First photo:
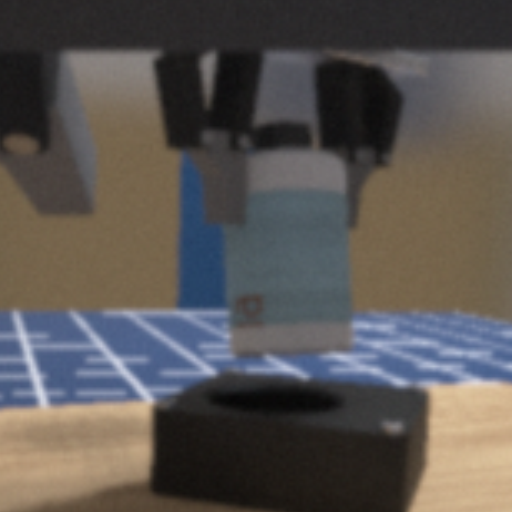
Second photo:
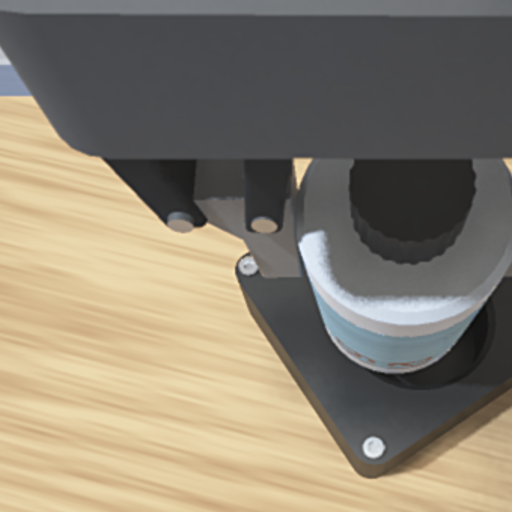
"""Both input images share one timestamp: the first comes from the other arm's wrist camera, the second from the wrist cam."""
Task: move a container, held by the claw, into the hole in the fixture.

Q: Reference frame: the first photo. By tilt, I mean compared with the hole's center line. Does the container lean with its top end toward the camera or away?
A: away
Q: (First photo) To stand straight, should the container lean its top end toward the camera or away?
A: toward
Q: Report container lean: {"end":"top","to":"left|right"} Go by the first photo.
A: {"end":"top","to":"left"}
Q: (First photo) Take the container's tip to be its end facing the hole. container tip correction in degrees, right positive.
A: -5
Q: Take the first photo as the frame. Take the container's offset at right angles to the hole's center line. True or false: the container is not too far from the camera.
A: False
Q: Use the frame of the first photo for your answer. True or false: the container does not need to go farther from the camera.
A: True
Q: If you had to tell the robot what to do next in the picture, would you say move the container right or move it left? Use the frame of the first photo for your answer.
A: I'd say move it left.
